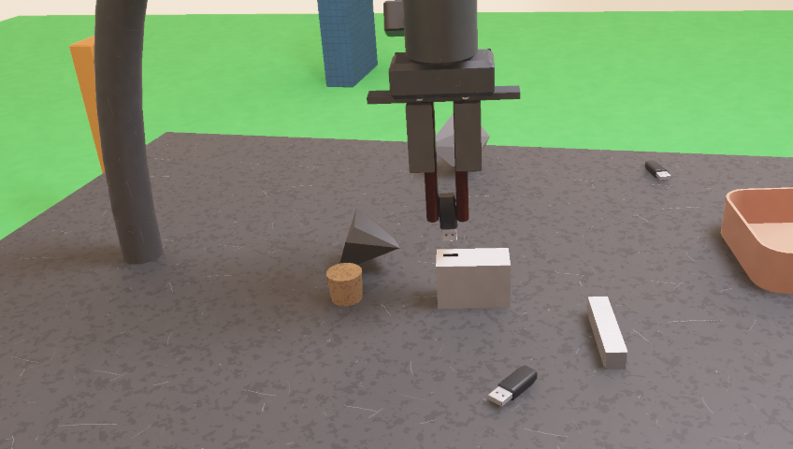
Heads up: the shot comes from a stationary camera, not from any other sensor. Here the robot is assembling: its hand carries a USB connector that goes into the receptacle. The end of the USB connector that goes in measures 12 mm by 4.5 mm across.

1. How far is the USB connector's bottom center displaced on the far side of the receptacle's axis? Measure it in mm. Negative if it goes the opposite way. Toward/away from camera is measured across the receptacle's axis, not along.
3
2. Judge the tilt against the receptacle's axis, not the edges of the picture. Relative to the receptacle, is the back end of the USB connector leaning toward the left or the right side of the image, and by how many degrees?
Toward the left side, 2 degrees
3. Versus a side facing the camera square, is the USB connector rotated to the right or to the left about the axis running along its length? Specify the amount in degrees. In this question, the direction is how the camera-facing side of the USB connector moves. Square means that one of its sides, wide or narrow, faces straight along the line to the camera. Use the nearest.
Unclear from this view: somewhere between 32 degrees left and 1 degree right. I'd look again from closer, or from another side.
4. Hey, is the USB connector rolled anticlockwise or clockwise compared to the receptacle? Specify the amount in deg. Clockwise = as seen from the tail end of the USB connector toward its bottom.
Can't tell exactly from this view: somewhere between 25 degrees clockwise and 8 degrees anticlockwise. A closer look or another angle would help.
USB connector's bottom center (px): (450, 239)
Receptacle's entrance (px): (450, 255)
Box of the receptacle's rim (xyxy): [443, 253, 457, 256]
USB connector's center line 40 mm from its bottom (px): (446, 196)
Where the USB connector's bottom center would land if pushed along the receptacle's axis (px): (450, 253)
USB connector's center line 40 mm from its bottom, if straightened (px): (448, 196)
